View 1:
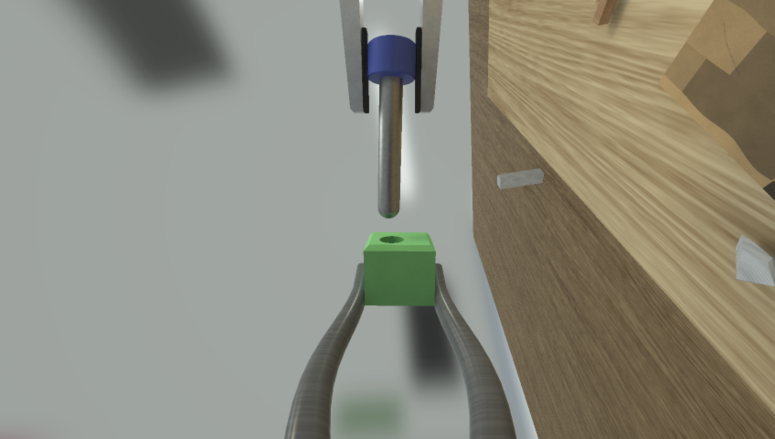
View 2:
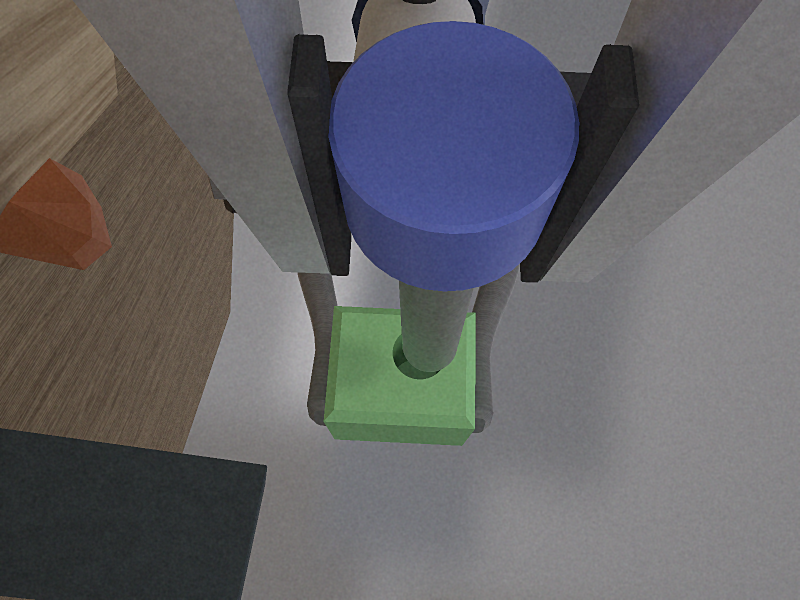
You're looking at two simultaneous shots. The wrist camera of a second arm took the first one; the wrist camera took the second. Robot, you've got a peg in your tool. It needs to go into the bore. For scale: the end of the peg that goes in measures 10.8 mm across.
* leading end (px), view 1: (388, 218)
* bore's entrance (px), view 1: (391, 239)
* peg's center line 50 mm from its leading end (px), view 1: (390, 111)
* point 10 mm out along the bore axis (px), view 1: (391, 219)
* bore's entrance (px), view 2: (419, 352)
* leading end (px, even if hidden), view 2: (429, 351)
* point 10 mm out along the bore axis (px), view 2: (421, 339)
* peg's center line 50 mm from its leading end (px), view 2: (439, 251)
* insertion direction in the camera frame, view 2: [-0.01, 0.35, 0.93]
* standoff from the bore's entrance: 0.0100 m
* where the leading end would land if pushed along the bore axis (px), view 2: (426, 363)
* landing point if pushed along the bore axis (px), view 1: (388, 238)
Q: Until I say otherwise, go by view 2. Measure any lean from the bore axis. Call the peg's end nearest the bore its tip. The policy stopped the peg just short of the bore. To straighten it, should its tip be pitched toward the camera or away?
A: Its tip should be pitched toward the camera.
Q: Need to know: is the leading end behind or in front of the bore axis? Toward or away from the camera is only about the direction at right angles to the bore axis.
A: in front
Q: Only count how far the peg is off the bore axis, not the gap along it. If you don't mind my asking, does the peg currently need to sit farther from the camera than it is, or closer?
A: farther
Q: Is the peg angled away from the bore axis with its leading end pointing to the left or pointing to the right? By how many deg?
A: right, 1°
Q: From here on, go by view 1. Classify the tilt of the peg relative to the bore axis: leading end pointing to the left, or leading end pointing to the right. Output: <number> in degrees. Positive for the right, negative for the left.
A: -2
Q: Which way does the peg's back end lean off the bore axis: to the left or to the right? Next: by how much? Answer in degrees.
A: right, 2°
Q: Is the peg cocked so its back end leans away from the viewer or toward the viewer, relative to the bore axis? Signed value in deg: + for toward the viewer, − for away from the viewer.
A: -1
